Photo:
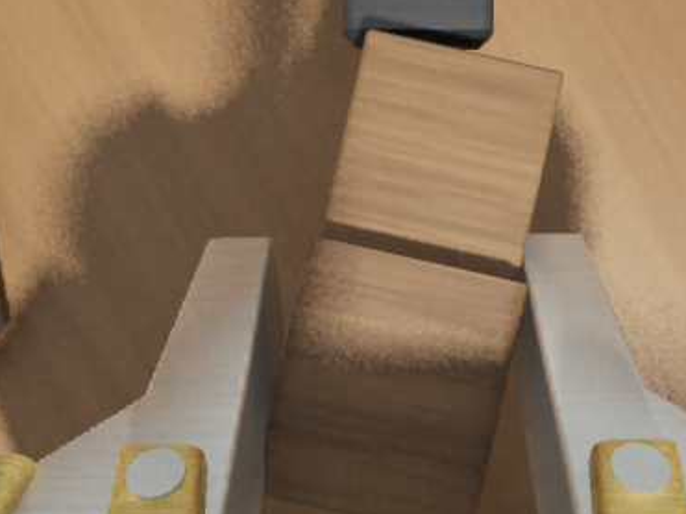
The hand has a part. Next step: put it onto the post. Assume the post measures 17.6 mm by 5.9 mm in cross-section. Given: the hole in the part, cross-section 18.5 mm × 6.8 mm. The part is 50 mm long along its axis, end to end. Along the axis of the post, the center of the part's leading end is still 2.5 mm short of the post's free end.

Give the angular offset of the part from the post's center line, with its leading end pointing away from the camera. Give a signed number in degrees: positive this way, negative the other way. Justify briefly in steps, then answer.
If it were straight, the part would be seen about 79° from end-on
It's seen about 76° from end-on
Its rear end leans 79 - 76 = 3° toward the camera, so its leading end points away from the camera
=> +3

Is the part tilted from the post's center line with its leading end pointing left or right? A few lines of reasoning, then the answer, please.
Leading end at (462, 60)
50 mm back along its center line: (364, 491)
If it were straight, that would be at (455, 497)
The difference has a component of 90.2 px left
At about 8.76 px/mm, that's 90.2 / 8.76 = 10.3 mm
Its rear end leans asin(10.3 / 50) = 12° that way, so its leading end points right
=> Right

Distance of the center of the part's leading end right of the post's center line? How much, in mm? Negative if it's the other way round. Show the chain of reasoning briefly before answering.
Leading end at (462, 60), post at (417, 47)
Gap along the axis ≈ 2.5 mm
Pushed straight on, it lands at (462, 38)
Its miss has a component of 44.9 px right
Scale that way ≈ 8.62 px/mm
Offset = 44.9 / 8.62 = 5.2 mm
=> +5.2

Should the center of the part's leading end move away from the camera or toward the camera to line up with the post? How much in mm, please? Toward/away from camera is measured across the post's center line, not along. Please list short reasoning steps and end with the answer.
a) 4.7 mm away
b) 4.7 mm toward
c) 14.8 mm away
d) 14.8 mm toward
Leading end at (462, 60), post at (417, 47)
Gap along the axis ≈ 2.5 mm
Pushed straight on, it lands at (462, 38)
Its miss has a component of 8.6 px toward the camera
Scale that way ≈ 1.84 px/mm
Offset = 8.6 / 1.84 = 4.7 mm
=> a

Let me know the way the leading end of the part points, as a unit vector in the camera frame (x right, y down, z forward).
[0.22, -0.98, 0.01]
